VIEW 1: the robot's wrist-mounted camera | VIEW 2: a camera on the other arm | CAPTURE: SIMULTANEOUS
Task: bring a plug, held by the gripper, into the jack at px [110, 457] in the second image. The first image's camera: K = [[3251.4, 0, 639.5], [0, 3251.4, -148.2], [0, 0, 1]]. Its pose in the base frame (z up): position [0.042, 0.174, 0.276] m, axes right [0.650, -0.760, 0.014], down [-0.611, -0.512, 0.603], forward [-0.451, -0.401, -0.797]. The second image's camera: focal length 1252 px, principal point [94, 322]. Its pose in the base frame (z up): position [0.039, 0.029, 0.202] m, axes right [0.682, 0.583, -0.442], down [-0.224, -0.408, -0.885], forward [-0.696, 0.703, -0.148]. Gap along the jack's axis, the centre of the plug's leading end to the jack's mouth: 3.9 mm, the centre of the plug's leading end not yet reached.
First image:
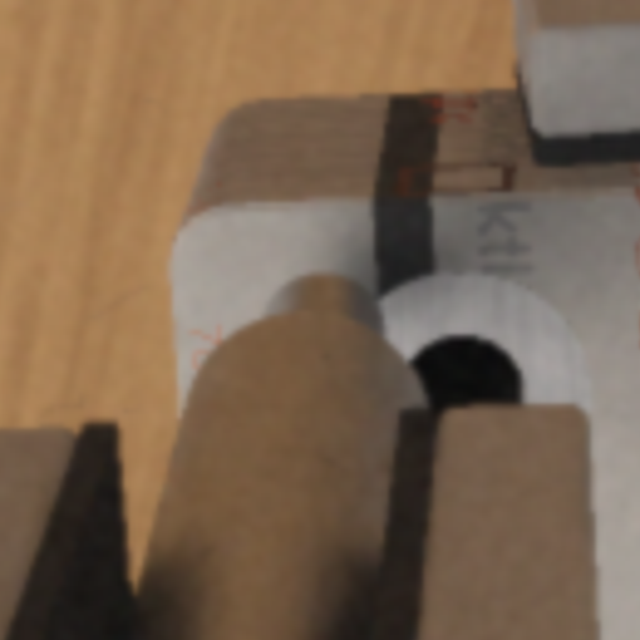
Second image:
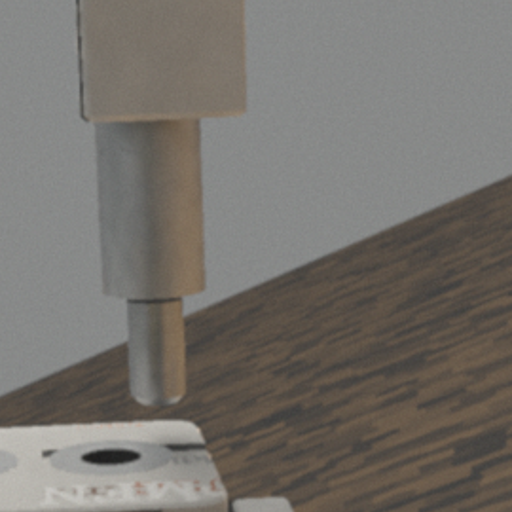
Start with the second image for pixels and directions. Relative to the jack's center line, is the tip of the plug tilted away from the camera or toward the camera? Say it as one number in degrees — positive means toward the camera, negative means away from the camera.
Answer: 0
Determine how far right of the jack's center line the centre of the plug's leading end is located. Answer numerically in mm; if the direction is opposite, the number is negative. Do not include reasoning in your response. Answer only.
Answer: 4.8
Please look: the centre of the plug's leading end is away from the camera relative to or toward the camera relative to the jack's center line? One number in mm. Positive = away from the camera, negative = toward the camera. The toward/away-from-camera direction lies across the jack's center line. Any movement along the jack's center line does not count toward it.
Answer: 6.0
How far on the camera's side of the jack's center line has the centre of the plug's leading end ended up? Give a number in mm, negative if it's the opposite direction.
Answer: -6.0
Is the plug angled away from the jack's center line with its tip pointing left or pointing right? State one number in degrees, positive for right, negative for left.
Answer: 1
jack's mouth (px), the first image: [462, 393]
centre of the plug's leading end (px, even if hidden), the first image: [324, 324]
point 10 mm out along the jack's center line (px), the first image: [454, 484]
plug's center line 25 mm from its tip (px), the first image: [279, 582]
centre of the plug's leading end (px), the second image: [158, 400]
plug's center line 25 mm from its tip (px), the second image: [148, 145]
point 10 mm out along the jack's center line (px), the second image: [106, 353]
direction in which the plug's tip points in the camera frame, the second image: [0.05, 0.98, 0.18]
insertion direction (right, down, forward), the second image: [0.04, 0.98, 0.17]
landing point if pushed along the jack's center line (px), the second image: [160, 438]
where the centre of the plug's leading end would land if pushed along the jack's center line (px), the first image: [330, 292]
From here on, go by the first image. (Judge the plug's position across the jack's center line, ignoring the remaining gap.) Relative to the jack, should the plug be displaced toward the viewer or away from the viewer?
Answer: Away from the viewer
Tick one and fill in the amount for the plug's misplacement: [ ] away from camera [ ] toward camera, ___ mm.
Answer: Toward camera, 4.0 mm
